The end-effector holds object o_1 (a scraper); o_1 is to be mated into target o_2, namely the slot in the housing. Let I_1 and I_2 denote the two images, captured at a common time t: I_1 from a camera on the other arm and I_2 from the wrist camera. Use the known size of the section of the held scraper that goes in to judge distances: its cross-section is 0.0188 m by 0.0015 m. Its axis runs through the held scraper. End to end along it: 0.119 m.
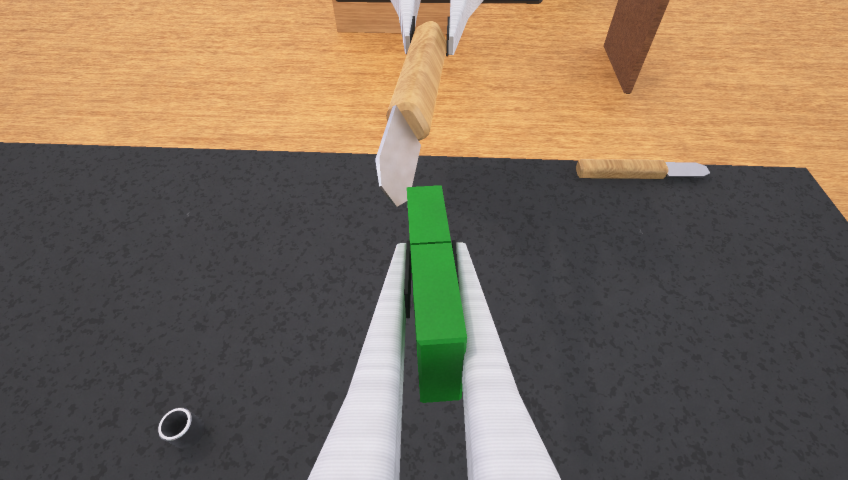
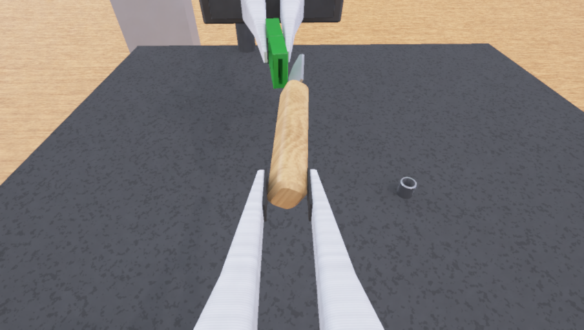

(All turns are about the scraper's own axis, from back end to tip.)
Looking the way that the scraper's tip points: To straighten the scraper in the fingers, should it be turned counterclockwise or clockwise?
Counterclockwise
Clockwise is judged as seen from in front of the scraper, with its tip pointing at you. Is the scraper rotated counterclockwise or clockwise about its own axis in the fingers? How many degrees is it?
Counterclockwise, 28 degrees
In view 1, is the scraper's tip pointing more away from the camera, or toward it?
Toward
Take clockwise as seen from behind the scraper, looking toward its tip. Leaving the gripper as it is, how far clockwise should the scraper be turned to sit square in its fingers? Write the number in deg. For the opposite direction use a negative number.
-28
